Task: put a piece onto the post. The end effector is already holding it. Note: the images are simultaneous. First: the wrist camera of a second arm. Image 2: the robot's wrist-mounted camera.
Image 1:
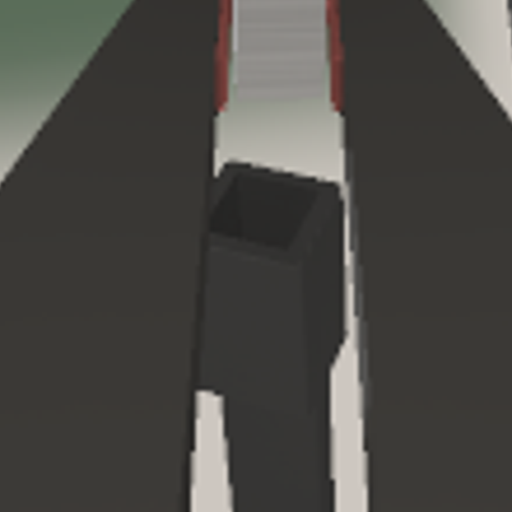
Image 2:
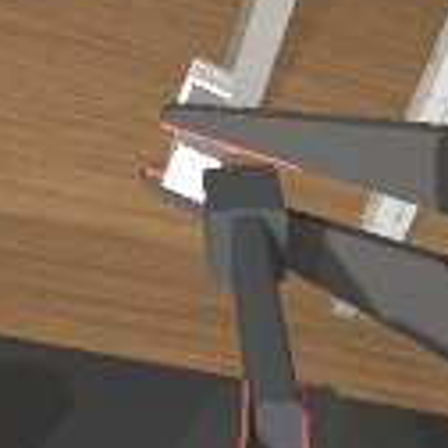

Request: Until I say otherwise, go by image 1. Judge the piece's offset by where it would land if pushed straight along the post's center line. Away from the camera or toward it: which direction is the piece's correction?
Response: Away from the camera.
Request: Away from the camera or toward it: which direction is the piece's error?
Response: Toward the camera.
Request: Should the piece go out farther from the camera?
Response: Yes
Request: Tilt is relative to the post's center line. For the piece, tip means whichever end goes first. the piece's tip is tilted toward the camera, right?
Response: no
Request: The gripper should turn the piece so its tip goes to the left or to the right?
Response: So the tip goes to the right.
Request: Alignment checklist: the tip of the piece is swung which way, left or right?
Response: left
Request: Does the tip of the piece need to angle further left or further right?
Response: Further right
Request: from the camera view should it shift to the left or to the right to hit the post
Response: to the right
